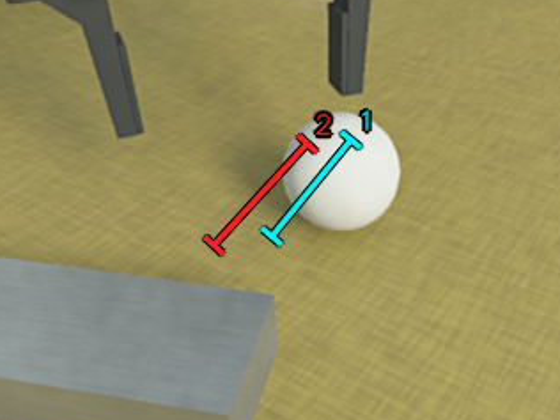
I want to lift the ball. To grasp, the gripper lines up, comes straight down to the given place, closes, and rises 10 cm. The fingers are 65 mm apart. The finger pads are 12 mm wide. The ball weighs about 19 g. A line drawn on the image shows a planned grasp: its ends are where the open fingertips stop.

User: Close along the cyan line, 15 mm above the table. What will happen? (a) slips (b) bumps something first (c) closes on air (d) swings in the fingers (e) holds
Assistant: e
